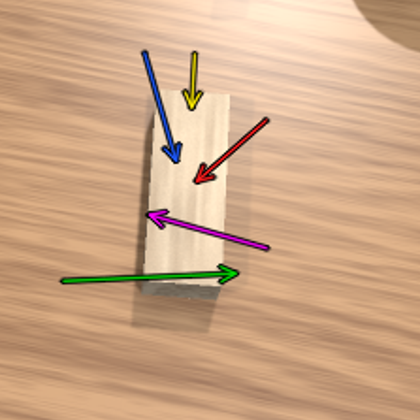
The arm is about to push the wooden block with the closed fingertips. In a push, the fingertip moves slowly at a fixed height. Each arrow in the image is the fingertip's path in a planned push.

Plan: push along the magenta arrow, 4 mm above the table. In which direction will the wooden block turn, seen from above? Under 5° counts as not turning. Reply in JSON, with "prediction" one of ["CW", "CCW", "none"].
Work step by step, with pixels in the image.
The push goes from [267, 248] to [149, 214].
In the image, it goes mostly left.
The center of mass is at [186, 193]. Projected to the push's height, it's at [185, 197].
The push's line passes below the center of mass.
Pushing left, below the center of mass, turns it clockwise.
Answer: {"prediction": "CW"}
